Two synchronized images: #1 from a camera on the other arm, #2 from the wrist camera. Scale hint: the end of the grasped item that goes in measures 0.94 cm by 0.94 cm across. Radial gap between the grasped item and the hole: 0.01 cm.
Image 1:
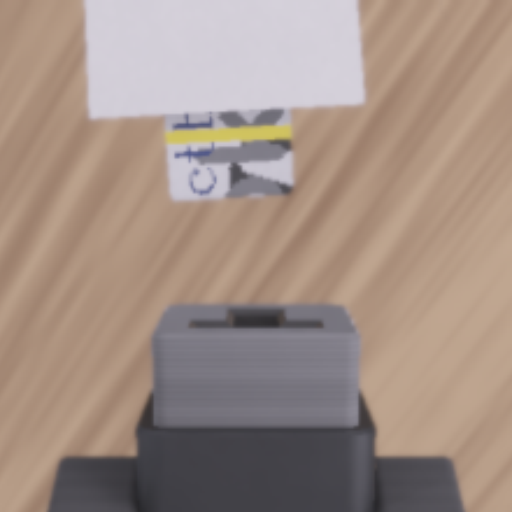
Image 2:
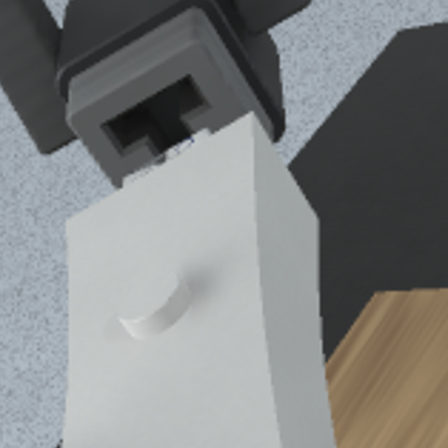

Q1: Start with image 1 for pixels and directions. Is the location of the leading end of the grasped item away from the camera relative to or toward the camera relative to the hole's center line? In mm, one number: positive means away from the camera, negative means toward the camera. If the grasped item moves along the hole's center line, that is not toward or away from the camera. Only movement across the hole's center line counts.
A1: +0.5
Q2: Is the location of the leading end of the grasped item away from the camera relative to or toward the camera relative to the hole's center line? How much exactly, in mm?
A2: Away, 0.5 mm
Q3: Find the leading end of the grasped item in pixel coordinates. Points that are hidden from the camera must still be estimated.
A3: (232, 190)
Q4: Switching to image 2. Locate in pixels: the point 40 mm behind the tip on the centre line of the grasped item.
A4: (198, 427)
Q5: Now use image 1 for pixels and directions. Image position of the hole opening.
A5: (256, 317)
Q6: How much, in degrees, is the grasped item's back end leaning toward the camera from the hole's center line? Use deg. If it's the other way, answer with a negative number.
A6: +3.9
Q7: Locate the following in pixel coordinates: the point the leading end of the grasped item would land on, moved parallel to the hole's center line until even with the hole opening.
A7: (233, 316)
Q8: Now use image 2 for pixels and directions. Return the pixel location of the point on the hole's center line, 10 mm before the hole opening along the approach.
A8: (171, 193)
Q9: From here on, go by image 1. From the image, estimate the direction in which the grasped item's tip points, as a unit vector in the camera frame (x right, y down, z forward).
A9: [0.05, 0.91, 0.41]
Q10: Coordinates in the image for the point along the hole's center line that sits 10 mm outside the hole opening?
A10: (256, 191)
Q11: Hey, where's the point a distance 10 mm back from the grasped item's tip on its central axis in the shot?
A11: (225, 55)
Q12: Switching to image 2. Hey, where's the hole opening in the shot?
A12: (172, 141)
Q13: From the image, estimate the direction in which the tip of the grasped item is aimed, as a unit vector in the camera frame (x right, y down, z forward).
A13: [-0.02, -0.66, 0.75]
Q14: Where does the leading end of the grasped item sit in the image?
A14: (190, 188)
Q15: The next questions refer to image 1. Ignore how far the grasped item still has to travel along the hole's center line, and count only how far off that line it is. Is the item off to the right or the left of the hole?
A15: It's off to the left.
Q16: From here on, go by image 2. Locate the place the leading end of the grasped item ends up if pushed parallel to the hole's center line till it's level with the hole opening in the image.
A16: (190, 136)
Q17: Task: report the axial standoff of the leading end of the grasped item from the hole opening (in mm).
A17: 10.1 mm
